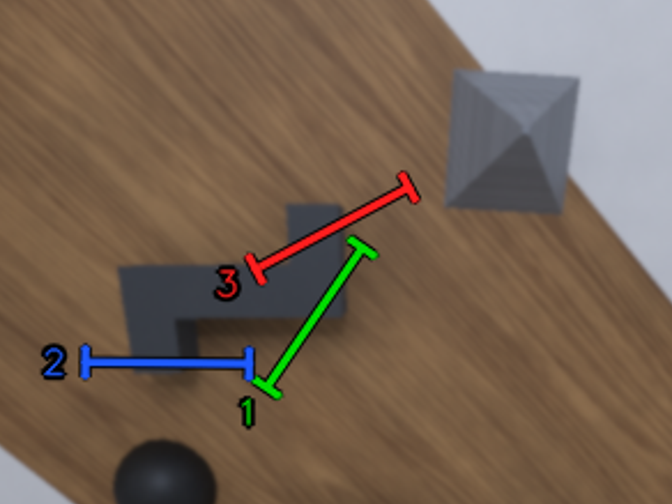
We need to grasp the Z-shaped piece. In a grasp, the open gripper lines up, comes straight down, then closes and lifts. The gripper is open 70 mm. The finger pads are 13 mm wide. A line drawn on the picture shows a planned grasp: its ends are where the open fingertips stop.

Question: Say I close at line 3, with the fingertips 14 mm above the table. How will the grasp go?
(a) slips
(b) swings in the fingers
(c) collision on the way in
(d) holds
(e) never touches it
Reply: c
